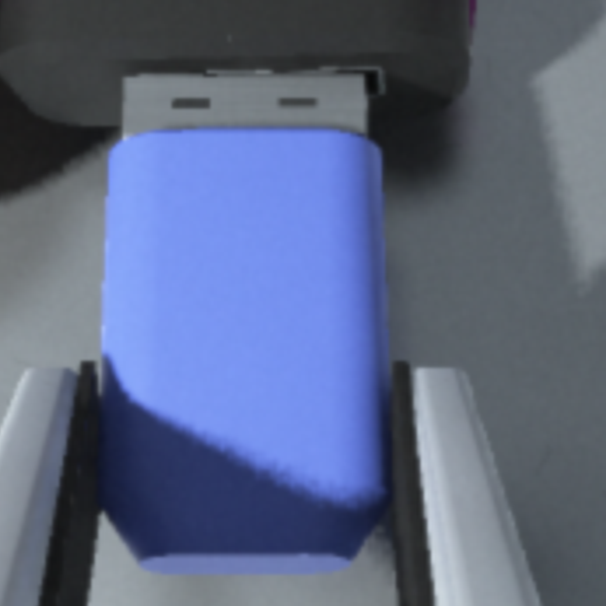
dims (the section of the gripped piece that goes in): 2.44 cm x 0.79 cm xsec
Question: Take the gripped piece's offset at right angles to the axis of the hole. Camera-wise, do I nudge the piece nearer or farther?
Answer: farther
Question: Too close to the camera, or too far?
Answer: Too close.
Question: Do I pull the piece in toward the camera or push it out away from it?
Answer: Push it out away from the camera, 3 mm.
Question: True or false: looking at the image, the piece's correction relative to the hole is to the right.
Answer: True
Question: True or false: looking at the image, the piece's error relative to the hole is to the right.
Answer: False
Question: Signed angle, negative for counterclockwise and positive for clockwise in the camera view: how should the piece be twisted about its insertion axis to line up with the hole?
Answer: -5°
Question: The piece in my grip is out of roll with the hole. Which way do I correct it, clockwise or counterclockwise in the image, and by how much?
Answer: Counterclockwise, by 5°.
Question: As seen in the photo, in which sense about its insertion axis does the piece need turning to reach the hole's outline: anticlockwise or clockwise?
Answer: anticlockwise
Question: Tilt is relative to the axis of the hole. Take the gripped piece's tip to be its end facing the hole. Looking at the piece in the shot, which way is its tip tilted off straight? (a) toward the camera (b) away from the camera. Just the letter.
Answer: b
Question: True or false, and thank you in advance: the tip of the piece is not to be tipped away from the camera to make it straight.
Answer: True
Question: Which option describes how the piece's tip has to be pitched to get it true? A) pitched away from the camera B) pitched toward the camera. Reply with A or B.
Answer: B
